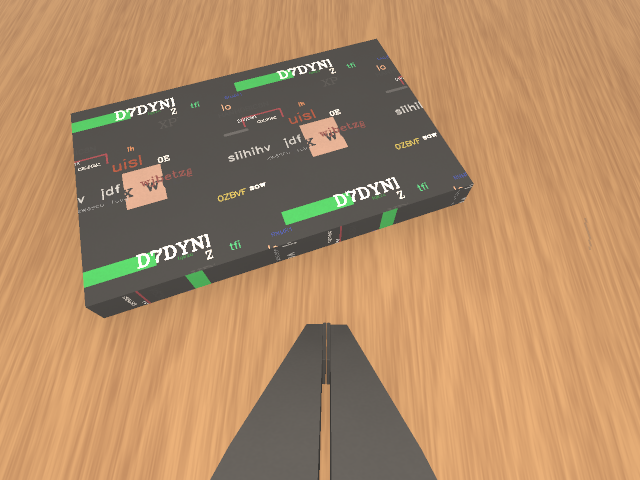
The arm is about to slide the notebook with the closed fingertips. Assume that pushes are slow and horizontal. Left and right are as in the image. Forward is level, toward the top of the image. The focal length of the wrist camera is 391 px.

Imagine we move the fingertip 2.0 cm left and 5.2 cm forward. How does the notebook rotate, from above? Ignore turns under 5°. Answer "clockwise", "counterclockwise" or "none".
none
